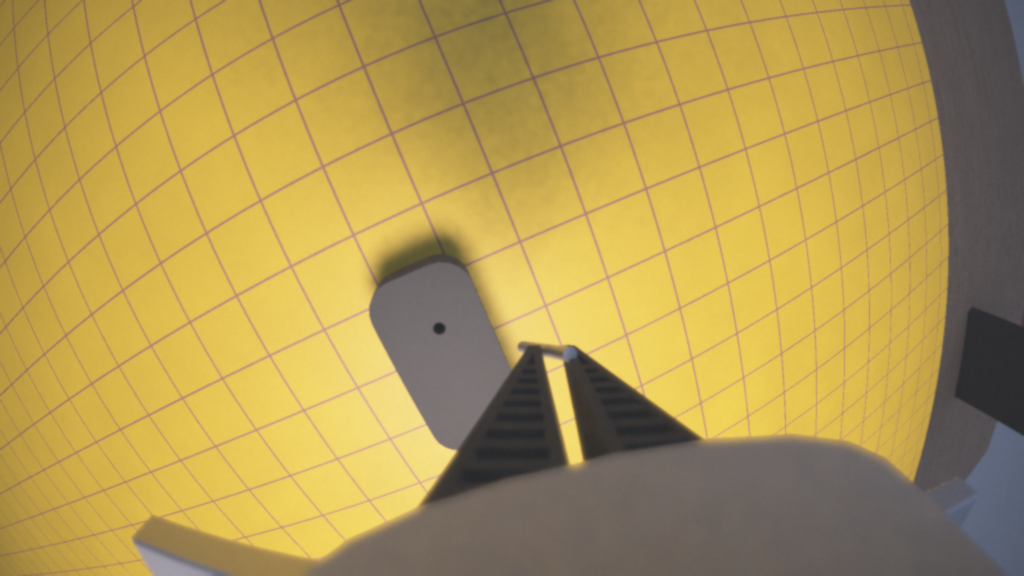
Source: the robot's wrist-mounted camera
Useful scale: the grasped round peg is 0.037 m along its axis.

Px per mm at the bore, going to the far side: 2.5
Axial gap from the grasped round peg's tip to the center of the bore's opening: 2.4 cm
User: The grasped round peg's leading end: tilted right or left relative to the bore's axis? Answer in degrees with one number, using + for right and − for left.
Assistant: -12.5
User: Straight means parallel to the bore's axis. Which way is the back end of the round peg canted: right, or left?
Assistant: It's canted right.
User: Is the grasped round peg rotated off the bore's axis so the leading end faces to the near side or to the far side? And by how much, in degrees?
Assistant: 16.4° to the far side
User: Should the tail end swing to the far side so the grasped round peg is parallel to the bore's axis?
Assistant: Yes
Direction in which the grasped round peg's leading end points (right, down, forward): [-0.31, 0.07, 0.95]
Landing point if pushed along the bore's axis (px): (511, 323)
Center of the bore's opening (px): (439, 328)
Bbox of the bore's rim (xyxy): [433, 323, 445, 333]
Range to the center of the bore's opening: 16.9 cm
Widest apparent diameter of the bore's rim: 11 px
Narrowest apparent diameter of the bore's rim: 11 px
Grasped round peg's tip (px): (523, 346)
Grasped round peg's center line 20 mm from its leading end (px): (545, 350)
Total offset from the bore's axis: 2.8 cm
